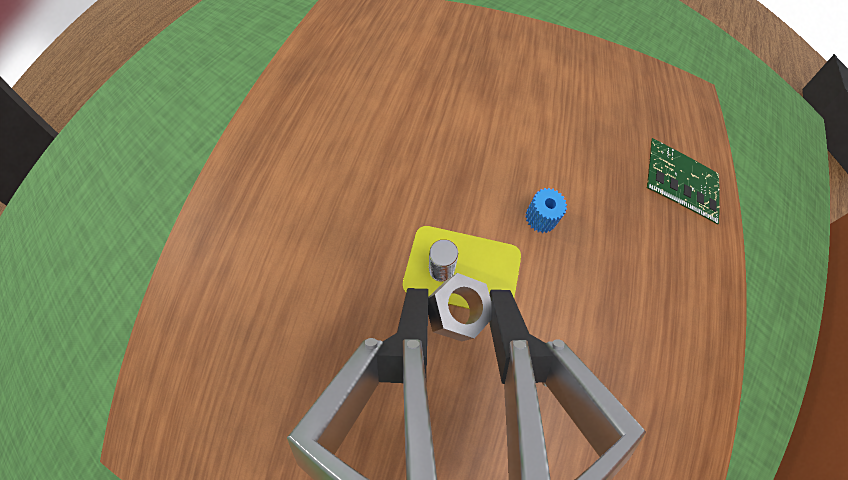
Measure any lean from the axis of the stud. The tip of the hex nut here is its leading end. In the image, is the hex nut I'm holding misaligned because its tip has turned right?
No

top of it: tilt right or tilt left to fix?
left

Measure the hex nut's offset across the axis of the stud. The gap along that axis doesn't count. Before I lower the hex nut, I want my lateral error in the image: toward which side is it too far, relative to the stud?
The right.

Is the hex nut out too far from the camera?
No
